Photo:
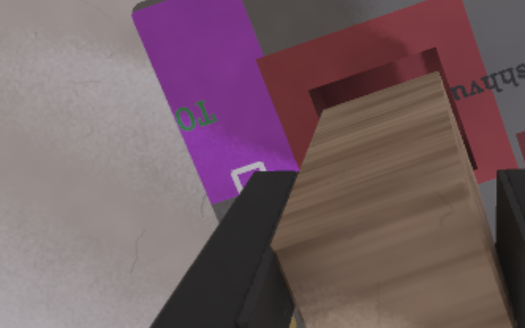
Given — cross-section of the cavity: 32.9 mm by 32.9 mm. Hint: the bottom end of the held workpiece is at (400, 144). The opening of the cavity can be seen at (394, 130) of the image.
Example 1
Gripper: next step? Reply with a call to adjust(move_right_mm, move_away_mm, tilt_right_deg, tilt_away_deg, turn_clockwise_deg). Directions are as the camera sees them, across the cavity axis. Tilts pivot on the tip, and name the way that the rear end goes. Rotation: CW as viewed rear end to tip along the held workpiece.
adjust(-1.7, 1.6, -1, 0, 0)
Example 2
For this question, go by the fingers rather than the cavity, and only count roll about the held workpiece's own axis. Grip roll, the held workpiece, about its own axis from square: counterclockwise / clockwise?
Counterclockwise
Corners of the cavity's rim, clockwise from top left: (307, 90), (435, 46), (478, 169), (354, 210)
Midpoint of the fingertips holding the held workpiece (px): (401, 215)
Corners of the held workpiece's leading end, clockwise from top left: (326, 110), (436, 73), (472, 177), (366, 213)
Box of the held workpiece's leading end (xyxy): [326, 73, 472, 213]
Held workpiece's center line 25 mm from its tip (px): (400, 192)
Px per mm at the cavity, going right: 4.1
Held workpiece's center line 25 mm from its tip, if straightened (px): (399, 192)
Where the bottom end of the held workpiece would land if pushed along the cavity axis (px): (401, 124)
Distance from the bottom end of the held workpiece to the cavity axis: 0.2 cm
